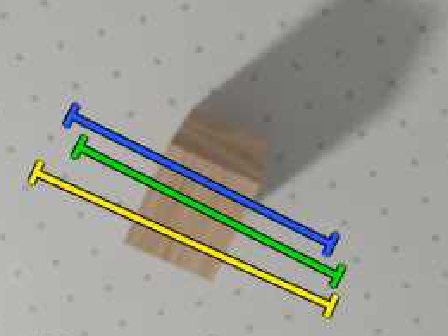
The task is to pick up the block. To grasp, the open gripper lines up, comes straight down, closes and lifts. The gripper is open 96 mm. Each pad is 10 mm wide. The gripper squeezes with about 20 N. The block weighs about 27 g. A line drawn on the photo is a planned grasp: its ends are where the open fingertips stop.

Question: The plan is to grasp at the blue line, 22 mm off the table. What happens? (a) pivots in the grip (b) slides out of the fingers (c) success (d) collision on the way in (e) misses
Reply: c
